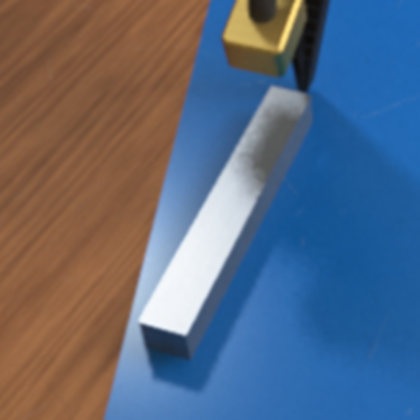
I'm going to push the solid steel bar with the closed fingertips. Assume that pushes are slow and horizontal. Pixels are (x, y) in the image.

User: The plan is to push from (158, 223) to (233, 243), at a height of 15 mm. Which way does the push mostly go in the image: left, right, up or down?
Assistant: right

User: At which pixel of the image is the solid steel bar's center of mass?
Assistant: (234, 212)

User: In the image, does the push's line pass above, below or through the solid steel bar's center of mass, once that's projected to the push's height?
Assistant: Below it

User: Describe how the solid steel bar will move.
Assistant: It slides, and turns counterclockwise by about 15° (seen from above).
